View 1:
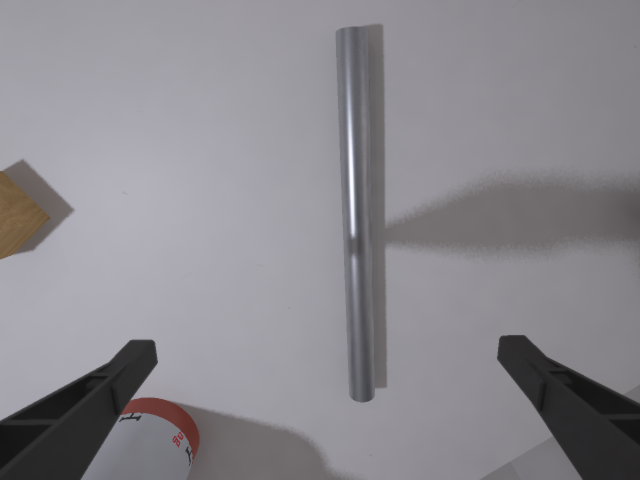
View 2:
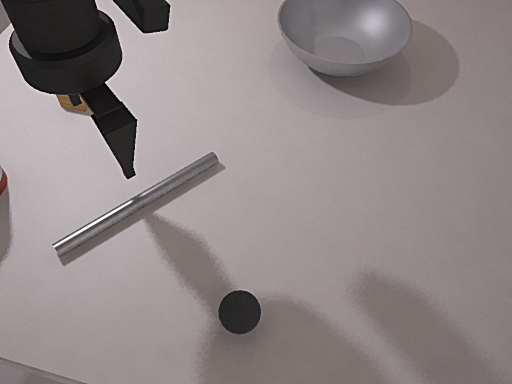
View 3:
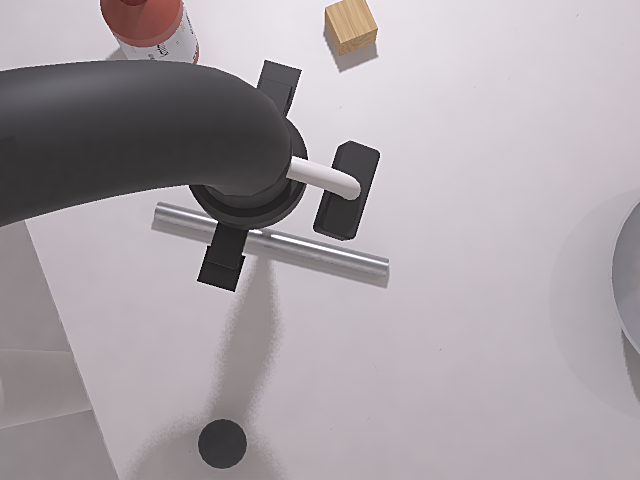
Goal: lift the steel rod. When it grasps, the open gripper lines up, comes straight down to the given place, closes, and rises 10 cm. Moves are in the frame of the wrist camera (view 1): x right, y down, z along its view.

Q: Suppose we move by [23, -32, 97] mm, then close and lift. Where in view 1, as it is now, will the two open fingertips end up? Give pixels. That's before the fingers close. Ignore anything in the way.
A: [268, 247] and [457, 244]

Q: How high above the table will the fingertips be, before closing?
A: 7 mm

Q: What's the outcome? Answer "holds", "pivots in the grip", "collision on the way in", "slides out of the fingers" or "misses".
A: holds

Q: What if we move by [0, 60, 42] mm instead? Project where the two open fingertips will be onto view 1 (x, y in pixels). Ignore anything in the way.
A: [199, 459] and [451, 457]

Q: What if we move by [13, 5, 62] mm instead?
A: [239, 324] and [464, 321]

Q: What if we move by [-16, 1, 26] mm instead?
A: [146, 334] and [425, 330]

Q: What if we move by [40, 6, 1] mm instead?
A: [282, 369] and [622, 365]
